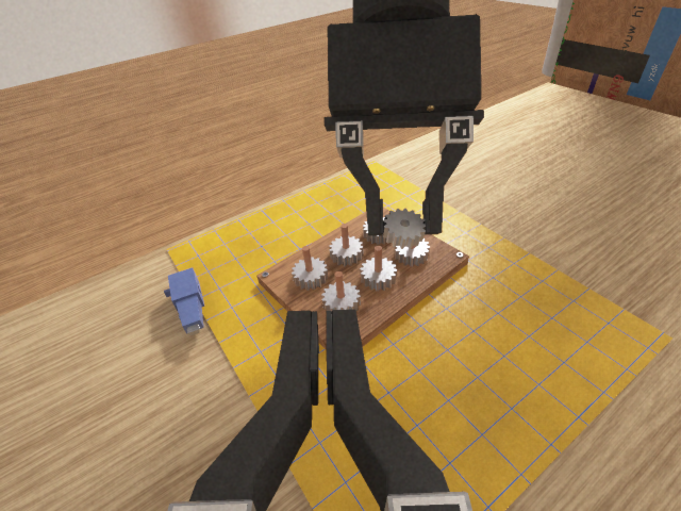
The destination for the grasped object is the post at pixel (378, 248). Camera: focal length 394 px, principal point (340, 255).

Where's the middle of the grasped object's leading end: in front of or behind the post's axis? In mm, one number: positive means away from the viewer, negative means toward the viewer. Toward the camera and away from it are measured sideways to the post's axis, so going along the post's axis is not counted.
-13.5

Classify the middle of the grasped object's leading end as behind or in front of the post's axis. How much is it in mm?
13.5 mm in front

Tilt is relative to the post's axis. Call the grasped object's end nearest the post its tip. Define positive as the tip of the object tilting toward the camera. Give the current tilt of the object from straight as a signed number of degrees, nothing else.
-7

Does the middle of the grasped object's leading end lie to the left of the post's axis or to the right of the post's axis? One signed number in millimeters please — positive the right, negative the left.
+16.9

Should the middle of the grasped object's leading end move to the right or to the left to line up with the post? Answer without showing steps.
Left

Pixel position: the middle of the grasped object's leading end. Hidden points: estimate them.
(402, 233)

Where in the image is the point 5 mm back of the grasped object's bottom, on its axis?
(403, 228)

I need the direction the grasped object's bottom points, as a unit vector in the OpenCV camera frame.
[-0.04, 0.64, 0.77]

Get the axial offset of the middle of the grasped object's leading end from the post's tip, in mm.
25.5

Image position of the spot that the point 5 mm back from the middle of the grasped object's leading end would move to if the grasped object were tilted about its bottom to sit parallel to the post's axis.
(402, 227)

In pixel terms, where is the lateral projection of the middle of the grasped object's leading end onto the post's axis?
(377, 220)

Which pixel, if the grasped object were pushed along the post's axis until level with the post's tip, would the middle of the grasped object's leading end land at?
(401, 261)
